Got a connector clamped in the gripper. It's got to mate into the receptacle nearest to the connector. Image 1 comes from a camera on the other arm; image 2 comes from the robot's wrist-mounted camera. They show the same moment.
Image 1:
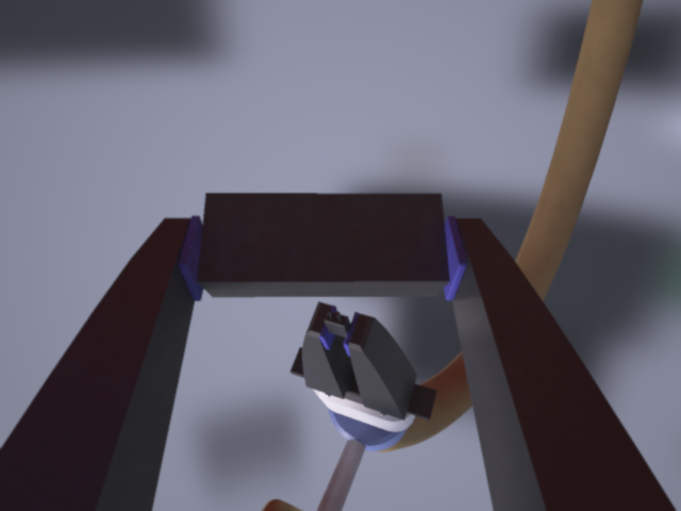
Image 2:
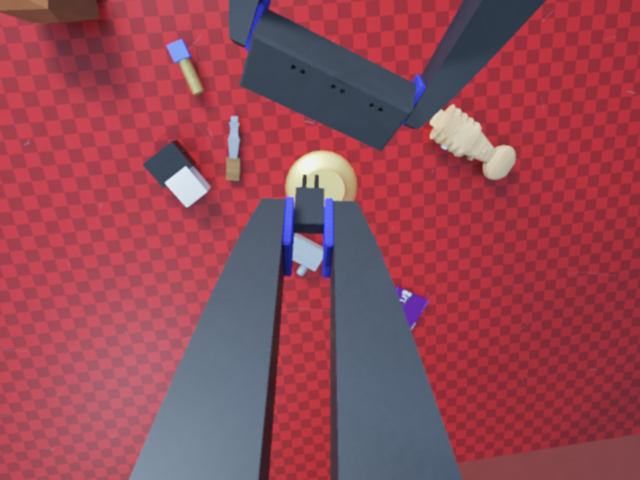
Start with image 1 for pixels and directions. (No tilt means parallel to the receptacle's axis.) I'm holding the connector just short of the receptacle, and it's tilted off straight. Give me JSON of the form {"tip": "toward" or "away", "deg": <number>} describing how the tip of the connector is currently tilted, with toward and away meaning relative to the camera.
{"tip": "away", "deg": 9}
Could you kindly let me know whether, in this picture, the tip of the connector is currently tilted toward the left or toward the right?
The tip is tilted toward the left.
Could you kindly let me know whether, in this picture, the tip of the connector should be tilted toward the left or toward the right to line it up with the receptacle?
The tip should be tilted toward the right.
